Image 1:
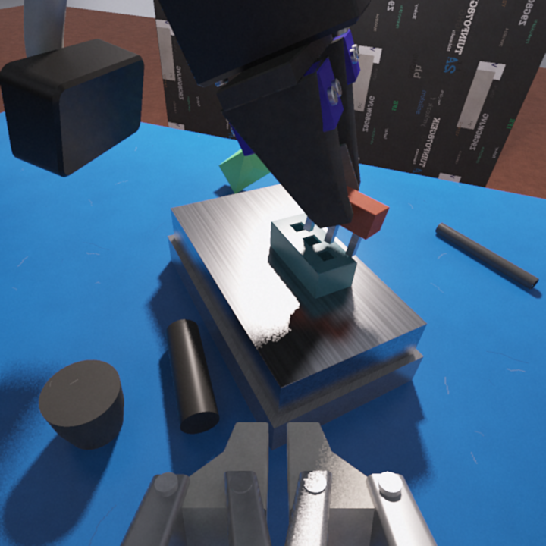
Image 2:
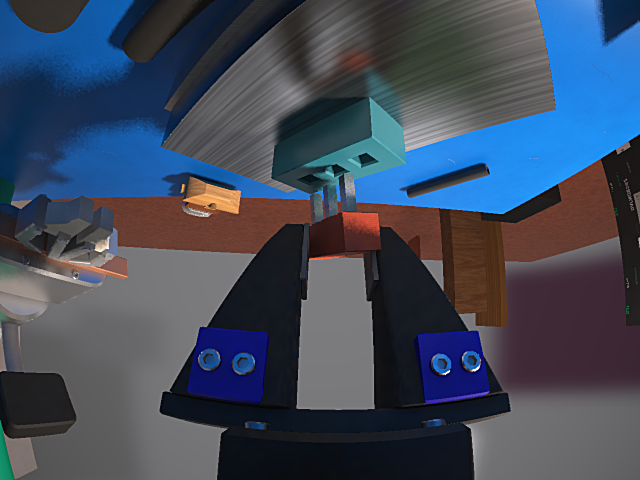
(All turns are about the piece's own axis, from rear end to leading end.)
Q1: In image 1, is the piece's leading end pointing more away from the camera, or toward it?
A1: away
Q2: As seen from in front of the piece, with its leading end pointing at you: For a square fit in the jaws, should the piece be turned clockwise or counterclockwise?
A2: clockwise
